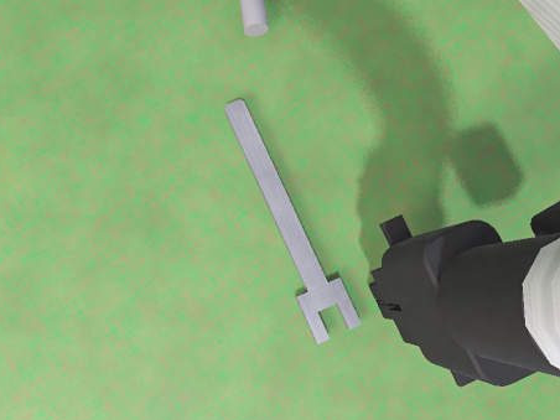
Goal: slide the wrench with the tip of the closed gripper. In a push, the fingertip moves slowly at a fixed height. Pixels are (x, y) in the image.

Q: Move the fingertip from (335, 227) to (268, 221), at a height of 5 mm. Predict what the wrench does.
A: It slides along with almost no turn.
